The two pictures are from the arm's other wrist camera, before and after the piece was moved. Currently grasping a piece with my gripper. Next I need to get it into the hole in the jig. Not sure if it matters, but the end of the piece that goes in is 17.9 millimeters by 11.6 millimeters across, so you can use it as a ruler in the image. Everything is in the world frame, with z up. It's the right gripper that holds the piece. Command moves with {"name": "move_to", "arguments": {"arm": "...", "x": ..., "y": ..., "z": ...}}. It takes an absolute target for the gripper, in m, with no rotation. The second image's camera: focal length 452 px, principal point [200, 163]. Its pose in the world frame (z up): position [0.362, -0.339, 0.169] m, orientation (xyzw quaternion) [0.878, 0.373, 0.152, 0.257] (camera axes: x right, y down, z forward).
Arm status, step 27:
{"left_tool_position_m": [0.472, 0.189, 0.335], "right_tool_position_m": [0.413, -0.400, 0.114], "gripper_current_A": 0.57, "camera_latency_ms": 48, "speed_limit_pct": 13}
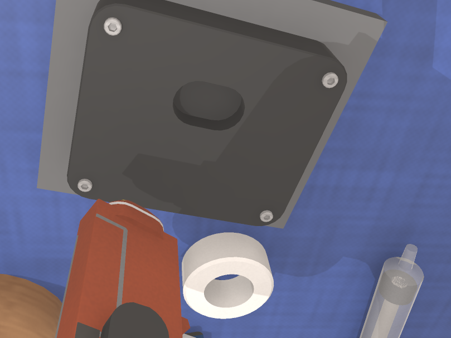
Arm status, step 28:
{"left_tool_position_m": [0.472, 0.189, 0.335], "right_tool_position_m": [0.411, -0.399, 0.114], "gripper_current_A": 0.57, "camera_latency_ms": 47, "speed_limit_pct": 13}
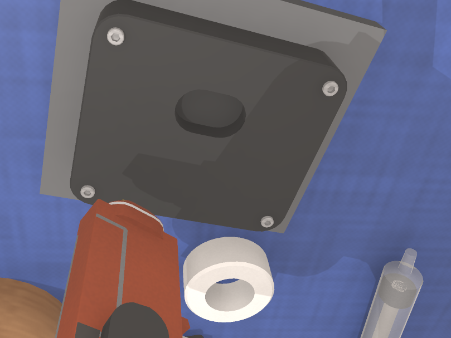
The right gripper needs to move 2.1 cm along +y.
{"name": "move_to", "arguments": {"arm": "right", "x": 0.411, "y": -0.378, "z": 0.114}}
